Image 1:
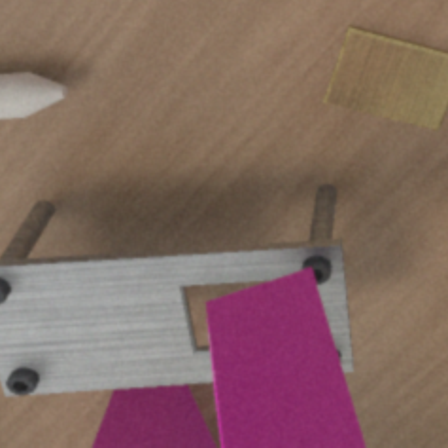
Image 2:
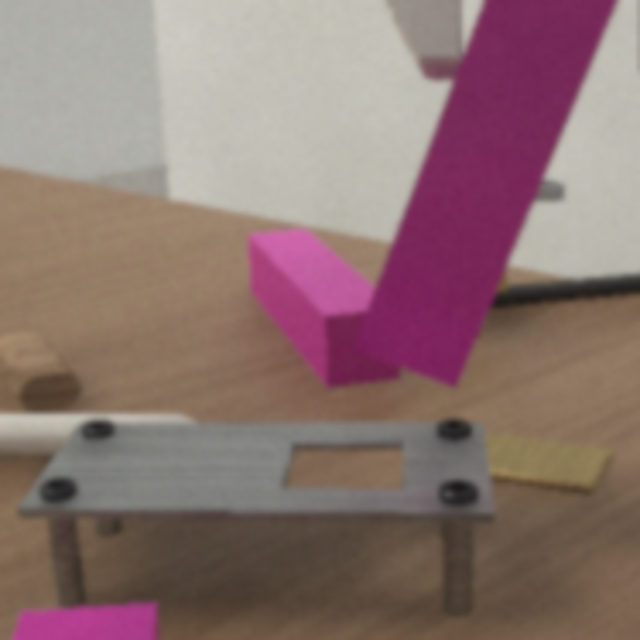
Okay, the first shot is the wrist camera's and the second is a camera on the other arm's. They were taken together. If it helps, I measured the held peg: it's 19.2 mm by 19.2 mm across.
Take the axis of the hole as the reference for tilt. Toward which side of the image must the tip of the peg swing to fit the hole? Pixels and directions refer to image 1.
Right

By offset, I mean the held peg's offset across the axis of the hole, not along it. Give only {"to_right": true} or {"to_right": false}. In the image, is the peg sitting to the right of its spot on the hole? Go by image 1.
{"to_right": true}

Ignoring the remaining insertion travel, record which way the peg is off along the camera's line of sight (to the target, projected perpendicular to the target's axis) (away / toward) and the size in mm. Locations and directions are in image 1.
Toward, 19.1 mm

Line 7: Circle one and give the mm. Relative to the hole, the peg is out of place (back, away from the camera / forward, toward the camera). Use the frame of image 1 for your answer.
Forward, toward the camera, 19.1 mm

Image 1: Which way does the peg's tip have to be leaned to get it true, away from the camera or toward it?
Toward

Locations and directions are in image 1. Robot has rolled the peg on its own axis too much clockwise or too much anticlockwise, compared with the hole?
clockwise
